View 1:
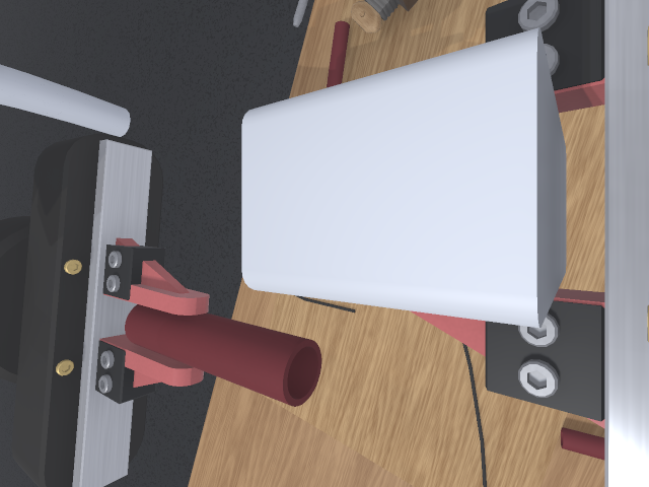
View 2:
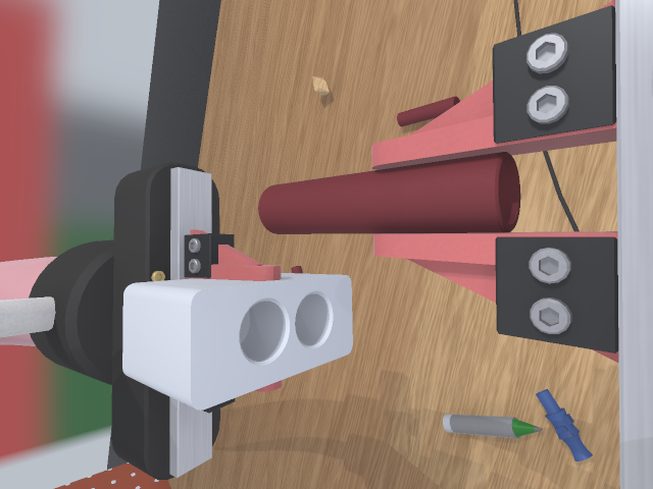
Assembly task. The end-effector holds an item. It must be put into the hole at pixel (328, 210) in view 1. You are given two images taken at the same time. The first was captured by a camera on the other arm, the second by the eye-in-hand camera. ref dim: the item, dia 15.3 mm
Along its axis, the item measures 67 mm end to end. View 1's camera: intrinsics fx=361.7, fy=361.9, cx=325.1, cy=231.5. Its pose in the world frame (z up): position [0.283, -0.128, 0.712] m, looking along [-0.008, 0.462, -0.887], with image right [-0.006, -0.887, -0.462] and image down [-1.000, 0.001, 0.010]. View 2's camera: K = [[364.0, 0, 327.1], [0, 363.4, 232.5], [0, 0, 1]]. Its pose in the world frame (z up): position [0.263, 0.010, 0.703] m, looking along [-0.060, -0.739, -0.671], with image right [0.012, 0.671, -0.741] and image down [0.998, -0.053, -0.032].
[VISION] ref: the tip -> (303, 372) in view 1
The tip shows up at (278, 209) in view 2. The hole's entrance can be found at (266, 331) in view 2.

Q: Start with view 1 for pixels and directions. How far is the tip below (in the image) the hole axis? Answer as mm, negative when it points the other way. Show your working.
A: Tip at (303, 372), hole at (328, 210)
Gap along the axis ≈ 6.9 mm
Pushed straight in, it lands at (327, 379)
Its miss has a component of 167.5 px down in the image
Scale that way ≈ 4.46 px/mm
Offset = 167.5 / 4.46 = 37.6 mm
=> 37.6
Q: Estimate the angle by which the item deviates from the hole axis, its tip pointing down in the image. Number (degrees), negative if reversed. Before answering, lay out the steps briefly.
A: Tip at (303, 372)
50 mm back along its center line: (176, 331)
If it were straight, that would be at (181, 336)
The difference has a component of 5.7 px up in the image
At about 3.3 px/mm, that's 5.7 / 3.3 = 1.7 mm
Its back end leans asin(1.7 / 50) = 2° that way, so its tip points down in the image
=> 2
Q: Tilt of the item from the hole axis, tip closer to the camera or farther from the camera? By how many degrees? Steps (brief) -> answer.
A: Tip at (303, 372)
50 mm back along its center line: (176, 331)
If it were straight, that would be at (181, 336)
The difference has a component of 6.1 px closer to the camera
At about 2.82 px/mm, that's 6.1 / 2.82 = 2.2 mm
Its back end leans asin(2.2 / 50) = 3° that way, so its tip points farther from the camera
=> Farther, 3 degrees
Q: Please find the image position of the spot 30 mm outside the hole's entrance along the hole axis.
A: (240, 214)
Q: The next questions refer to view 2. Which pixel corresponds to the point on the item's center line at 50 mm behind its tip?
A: (428, 198)
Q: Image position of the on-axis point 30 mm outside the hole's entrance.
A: (341, 345)
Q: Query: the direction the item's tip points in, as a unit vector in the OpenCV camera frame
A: [-0.75, 0.01, 0.67]
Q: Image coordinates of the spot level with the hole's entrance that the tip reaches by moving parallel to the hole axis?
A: (263, 211)
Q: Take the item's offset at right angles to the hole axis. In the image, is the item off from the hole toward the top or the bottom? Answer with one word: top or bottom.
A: top
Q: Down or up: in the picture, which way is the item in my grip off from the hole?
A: up
